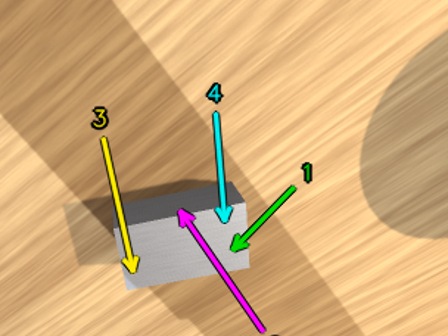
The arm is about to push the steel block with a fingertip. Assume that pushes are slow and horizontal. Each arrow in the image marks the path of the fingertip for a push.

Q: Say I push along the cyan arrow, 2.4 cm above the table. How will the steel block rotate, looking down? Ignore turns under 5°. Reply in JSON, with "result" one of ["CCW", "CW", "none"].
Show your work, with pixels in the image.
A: The push goes from (215, 114) to (224, 220).
In the image, it goes mostly down.
The center of mass is at (179, 235). Projected to the push's height, it's at (181, 243).
The push's line passes right of the center of mass.
Pushing down, right of the center of mass, turns it clockwise.
Answer: {"result": "CW"}
